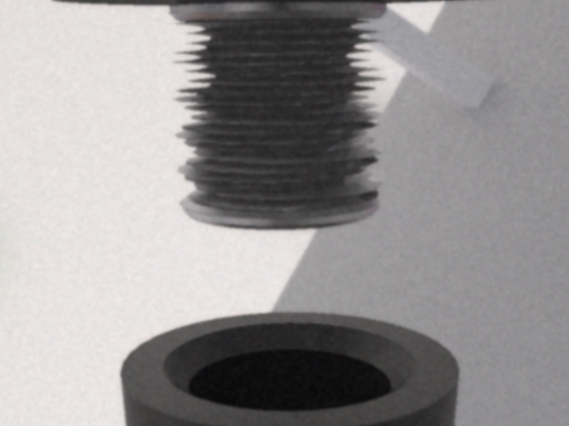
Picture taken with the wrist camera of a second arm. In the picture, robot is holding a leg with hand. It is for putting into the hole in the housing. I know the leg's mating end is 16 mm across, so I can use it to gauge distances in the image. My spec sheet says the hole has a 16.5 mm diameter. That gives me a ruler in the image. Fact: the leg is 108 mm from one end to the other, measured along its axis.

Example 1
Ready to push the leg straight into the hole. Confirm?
No. Move the leg 0.6 mm right and 3.5 mm closer to the camera. Then push it straight in.
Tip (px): (280, 211)
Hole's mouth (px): (289, 361)
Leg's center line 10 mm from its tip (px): (279, 71)
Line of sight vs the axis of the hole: 70°
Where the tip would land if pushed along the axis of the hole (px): (282, 346)
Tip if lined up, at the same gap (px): (288, 219)
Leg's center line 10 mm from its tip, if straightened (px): (279, 71)
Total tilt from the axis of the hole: 0°
